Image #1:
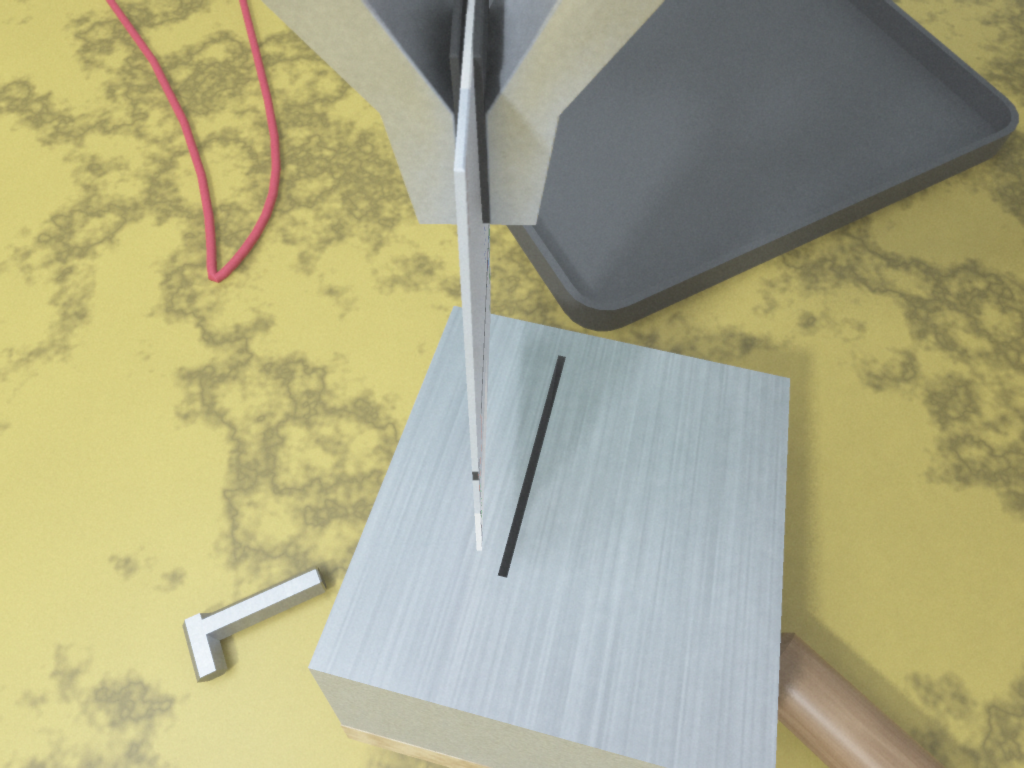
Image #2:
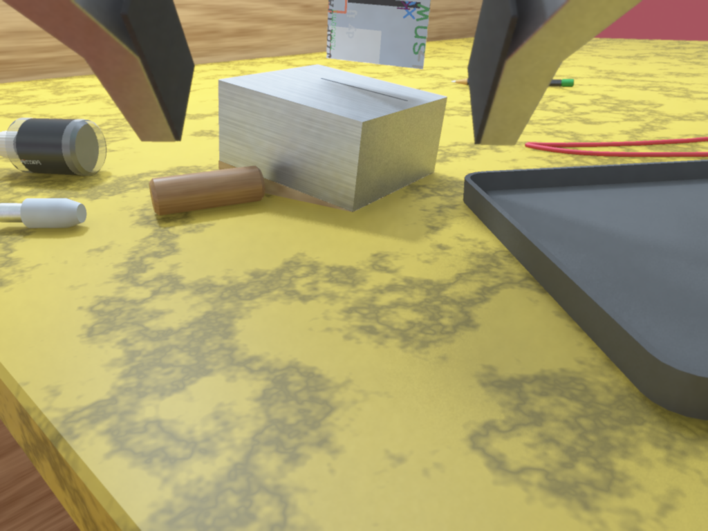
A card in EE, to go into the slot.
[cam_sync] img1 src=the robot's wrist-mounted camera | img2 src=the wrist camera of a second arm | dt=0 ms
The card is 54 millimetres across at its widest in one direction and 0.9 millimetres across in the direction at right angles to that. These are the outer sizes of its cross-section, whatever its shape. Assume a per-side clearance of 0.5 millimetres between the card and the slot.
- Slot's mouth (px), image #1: (535, 455)
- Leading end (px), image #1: (484, 419)
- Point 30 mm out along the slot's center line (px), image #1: (546, 367)
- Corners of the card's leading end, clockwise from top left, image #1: (486, 316), (490, 317), (482, 543), (477, 543)
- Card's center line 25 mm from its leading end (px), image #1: (482, 344)
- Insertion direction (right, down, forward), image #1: [-0.04, 0.59, 0.80]
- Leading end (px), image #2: (373, 63)
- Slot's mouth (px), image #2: (362, 89)
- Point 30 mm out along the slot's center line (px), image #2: (369, 27)
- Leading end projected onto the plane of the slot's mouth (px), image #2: (371, 85)
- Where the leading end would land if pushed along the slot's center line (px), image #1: (483, 450)

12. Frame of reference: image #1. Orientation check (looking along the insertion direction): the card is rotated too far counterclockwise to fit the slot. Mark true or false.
True

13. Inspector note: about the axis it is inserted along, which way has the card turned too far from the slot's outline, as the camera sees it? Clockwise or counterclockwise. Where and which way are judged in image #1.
counterclockwise

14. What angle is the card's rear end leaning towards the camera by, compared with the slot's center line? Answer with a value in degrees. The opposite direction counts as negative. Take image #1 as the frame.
3.2

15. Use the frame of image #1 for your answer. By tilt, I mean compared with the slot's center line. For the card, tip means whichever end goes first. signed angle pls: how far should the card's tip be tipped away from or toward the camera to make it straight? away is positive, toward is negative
-3.2°

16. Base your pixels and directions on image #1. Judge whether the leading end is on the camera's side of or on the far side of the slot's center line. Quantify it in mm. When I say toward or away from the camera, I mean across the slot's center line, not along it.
0 mm

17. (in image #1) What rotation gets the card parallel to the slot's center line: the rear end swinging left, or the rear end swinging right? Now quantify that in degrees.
1.2° right

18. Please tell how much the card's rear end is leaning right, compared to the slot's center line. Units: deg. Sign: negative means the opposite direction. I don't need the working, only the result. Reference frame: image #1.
-1.2
